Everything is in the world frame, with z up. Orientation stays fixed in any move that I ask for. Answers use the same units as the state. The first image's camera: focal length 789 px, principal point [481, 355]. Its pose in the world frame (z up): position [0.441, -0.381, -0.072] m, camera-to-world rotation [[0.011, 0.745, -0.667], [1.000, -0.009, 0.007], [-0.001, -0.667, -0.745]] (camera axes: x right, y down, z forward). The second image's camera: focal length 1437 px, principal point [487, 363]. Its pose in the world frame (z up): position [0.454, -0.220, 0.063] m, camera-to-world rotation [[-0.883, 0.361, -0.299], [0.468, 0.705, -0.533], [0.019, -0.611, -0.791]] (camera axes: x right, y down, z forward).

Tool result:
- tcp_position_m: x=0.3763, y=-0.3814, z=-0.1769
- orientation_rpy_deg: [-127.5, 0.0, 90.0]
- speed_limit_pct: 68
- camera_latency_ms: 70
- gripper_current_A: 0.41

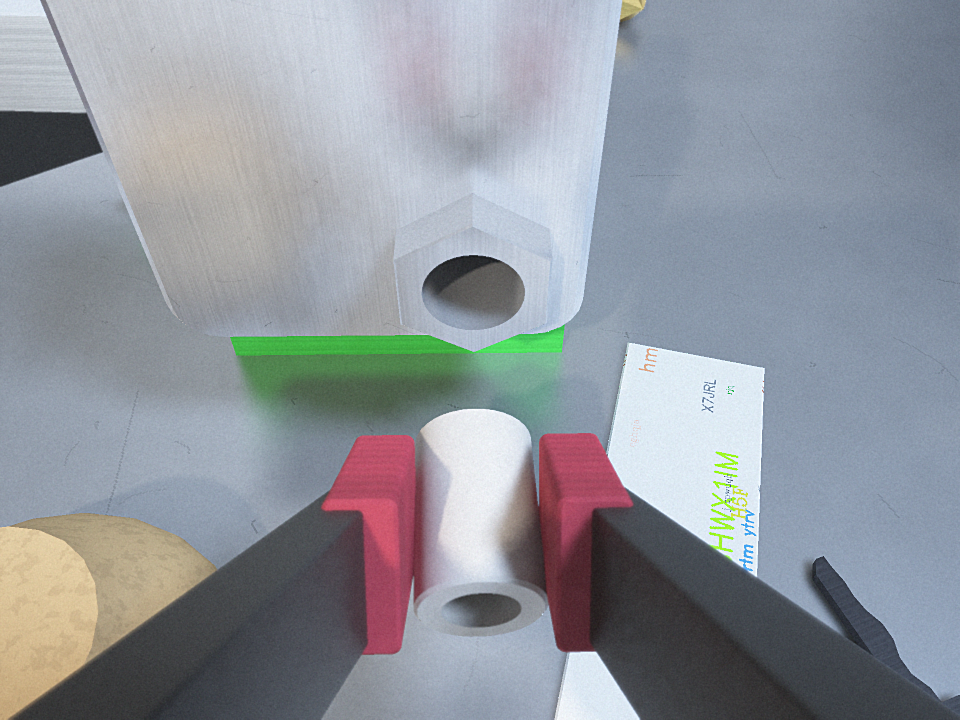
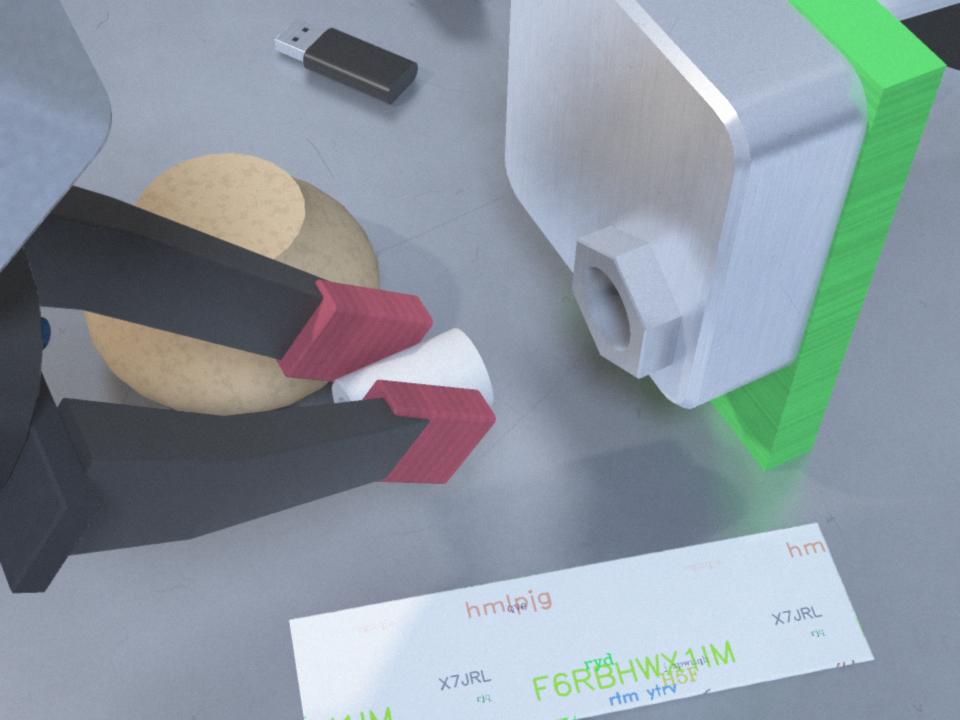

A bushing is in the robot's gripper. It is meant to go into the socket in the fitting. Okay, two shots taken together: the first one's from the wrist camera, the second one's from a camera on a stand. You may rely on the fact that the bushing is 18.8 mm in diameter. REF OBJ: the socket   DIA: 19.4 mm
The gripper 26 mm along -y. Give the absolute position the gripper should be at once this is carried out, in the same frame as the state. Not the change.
x=0.3763, y=-0.4074, z=-0.1769
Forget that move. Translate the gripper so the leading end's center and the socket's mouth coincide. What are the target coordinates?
x=0.3434, y=-0.3812, z=-0.1748
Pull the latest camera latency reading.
70 ms
